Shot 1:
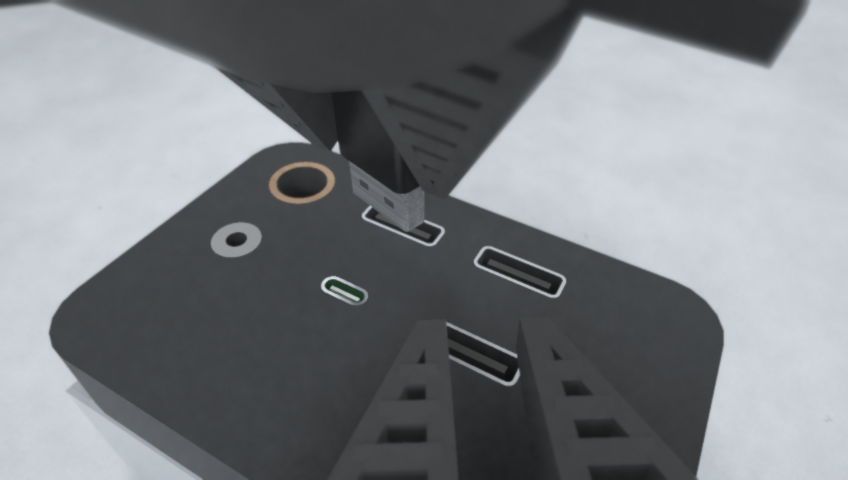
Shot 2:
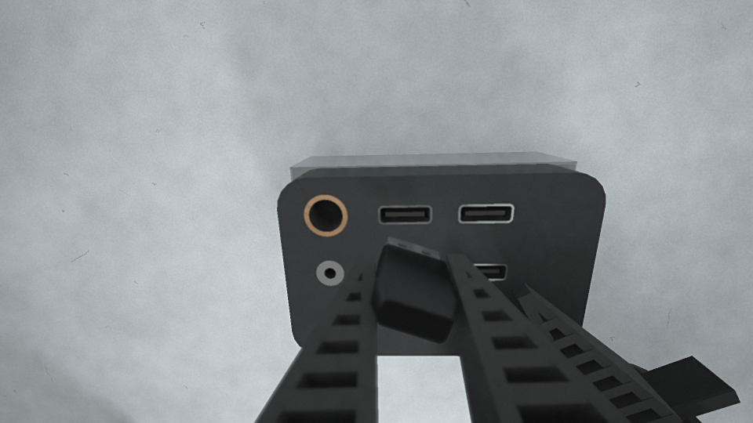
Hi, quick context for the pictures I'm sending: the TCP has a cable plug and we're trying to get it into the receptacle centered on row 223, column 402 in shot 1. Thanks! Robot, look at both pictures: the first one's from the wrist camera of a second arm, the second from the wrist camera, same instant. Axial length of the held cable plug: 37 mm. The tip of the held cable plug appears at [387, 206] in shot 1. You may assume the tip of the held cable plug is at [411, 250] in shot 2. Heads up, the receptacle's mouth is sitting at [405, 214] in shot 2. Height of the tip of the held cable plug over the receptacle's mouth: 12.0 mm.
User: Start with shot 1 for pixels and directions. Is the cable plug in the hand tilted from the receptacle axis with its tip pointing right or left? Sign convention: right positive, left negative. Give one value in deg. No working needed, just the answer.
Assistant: 2

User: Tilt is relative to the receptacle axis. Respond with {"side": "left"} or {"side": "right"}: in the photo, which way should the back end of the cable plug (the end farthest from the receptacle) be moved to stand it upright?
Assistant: {"side": "right"}

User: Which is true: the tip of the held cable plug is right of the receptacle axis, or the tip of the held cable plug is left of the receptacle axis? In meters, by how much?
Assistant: 0.003 m left

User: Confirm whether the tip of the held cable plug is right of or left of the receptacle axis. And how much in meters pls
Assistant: 0.003 m left

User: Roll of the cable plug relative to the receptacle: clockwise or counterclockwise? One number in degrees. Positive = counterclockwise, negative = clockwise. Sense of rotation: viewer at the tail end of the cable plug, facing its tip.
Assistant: -18

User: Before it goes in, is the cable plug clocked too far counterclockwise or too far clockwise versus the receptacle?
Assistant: clockwise

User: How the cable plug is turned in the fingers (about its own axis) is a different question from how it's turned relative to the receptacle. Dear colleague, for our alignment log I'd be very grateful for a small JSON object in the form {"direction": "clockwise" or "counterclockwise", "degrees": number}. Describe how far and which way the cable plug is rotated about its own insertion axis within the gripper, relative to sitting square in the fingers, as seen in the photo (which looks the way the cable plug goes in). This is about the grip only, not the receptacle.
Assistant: {"direction": "clockwise", "degrees": 18}

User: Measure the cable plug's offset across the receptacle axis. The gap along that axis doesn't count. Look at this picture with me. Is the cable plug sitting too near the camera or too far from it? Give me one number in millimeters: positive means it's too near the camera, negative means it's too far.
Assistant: +8 mm

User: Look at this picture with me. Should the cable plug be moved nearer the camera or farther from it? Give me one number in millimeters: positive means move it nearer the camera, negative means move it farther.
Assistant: -8 mm

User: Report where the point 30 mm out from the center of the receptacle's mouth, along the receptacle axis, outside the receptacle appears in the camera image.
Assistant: [403, 106]

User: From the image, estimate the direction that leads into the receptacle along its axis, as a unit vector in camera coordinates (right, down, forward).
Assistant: [-0.03, 0.71, 0.71]

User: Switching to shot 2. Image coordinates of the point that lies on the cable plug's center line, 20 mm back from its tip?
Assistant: [412, 281]

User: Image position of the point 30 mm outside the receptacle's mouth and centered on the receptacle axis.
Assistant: [410, 249]

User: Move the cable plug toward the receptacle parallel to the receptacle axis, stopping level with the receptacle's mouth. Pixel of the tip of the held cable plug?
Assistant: [409, 236]

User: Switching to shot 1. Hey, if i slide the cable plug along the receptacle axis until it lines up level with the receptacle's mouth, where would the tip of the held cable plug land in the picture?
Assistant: [388, 248]
